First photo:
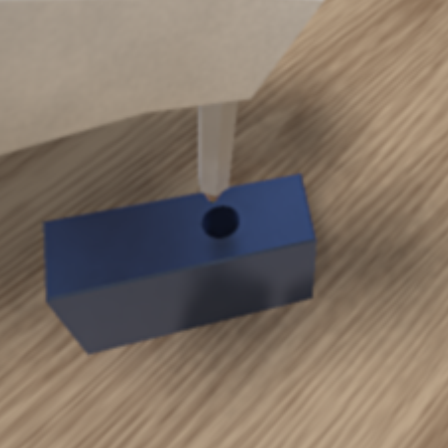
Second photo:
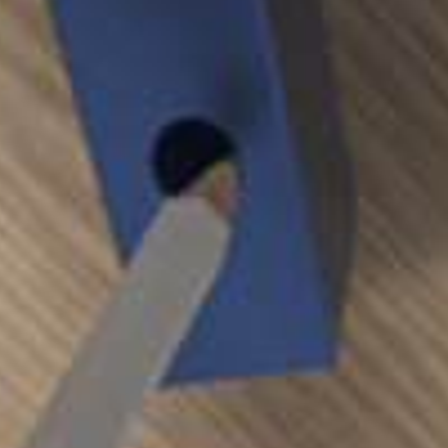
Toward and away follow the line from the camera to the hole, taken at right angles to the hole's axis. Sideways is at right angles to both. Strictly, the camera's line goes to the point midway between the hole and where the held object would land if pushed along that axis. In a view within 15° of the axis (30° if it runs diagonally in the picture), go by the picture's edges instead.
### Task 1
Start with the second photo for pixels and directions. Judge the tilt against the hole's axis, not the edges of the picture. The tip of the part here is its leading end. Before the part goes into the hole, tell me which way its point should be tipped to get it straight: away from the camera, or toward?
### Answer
Away
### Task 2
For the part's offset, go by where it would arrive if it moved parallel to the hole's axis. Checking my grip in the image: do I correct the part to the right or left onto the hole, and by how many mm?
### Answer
Left, 3.3 mm
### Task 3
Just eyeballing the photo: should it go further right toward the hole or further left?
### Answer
It should go further left.
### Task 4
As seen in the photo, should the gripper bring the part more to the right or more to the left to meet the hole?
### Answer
It should bring it more to the left.
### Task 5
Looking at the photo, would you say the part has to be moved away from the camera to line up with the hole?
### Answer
Yes
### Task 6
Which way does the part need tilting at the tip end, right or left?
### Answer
Left
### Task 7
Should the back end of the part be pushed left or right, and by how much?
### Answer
Right, 6°
